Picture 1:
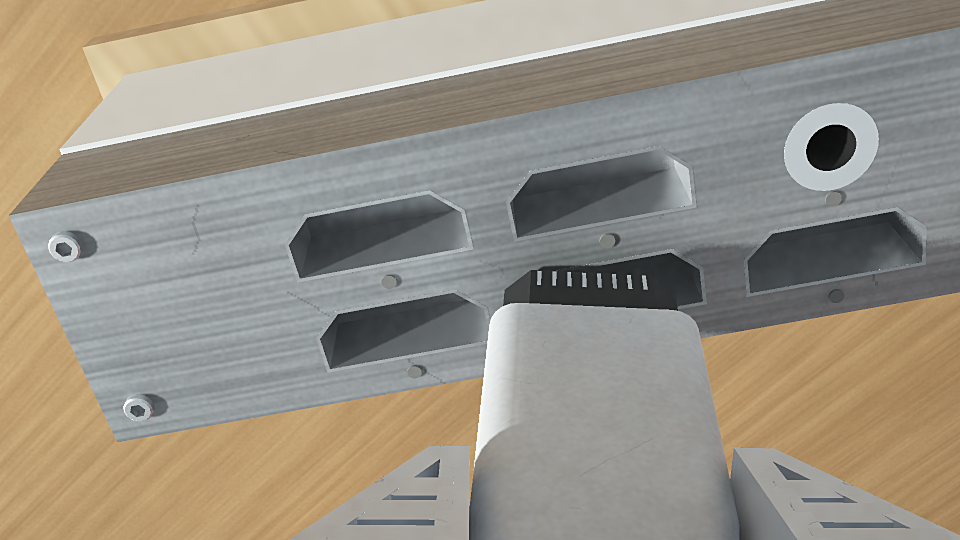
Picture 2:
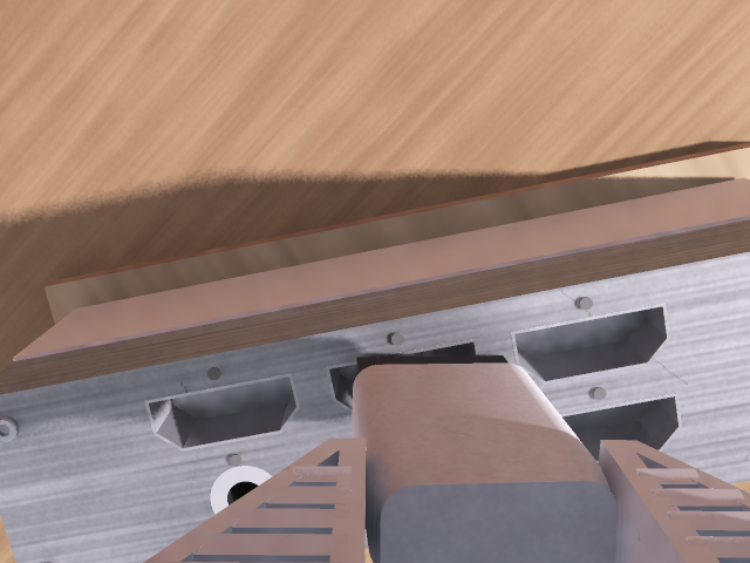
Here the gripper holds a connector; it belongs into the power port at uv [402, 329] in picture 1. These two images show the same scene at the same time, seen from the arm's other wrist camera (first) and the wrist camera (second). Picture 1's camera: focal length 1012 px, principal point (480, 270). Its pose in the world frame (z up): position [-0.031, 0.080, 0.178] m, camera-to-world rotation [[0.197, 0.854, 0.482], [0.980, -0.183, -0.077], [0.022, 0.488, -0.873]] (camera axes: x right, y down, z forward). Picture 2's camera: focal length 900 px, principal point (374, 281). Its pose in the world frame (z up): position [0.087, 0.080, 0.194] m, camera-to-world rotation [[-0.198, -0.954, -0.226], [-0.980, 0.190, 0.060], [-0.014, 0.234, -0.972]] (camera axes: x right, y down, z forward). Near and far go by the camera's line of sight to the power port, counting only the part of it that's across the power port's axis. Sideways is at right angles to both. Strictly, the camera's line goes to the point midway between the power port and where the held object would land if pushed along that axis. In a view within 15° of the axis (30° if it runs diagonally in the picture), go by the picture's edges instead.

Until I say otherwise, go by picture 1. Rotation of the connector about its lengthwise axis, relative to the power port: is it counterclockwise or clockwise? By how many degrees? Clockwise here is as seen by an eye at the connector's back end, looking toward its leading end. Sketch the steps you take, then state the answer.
Across its leading end, its midline runs from (504, 294) to (674, 301)
Matched to the power port, that would run from (505, 308) to (674, 286)
So it's rolled about 12° clockwise
=> 12 degrees clockwise
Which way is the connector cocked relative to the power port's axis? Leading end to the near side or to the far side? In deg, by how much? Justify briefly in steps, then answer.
Leading end at (589, 297)
30 mm back along its center line: (596, 447)
If it were straight, that would be at (621, 441)
The difference has a component of 4.7 px to the far side
At about 7.34 px/mm, that's 4.7 / 7.34 = 0.6 mm
Its back end leans asin(0.6 / 30) = 1° that way, so its leading end points to the near side
=> 1 degree to the near side
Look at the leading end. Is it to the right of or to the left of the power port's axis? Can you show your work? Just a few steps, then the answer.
Leading end at (589, 297), power port at (402, 329)
Gap along the axis ≈ 1.3 mm
Pushed straight in, it lands at (588, 293)
Its miss has a component of 187.3 px right
Scale that way ≈ 7.41 px/mm
Offset = 187.3 / 7.41 = 25.3 mm
=> Right
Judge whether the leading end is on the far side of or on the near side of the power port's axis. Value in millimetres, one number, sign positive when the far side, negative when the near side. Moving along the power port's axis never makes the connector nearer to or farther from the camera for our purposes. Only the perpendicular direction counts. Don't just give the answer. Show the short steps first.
Picture 1: leading end at (589, 297), power port at (402, 329)
Picture 2: leading end at (429, 381), power port at (592, 346)
Let g be the gap along the axis, d the offset away from picture 1's camera, and s the offset to the right in picture 1
s ≈ 25.3 mm
In picture 1 it looks -6.1 mm out along the axis: 0.54 g + 0.83 d - 0.14 s = -6.1
In picture 2 it looks -9.5 mm out along the axis: 0.37 g - 0.78 d - 0.51 s = -9.5
Solving: g = 1.1 mm, d = -3.8 mm
=> -3.8
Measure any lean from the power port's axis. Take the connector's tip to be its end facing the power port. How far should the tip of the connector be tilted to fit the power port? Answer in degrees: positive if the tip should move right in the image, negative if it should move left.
-5°
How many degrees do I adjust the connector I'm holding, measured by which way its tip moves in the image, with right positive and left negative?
-5°
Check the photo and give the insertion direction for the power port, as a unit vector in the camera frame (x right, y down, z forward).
[-0.02, -0.49, 0.87]
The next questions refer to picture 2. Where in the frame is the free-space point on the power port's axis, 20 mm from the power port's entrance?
(625, 392)
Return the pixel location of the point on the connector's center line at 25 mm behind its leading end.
(456, 443)
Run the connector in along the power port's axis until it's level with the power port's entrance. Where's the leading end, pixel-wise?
(429, 378)
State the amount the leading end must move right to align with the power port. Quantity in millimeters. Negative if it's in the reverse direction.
25.1
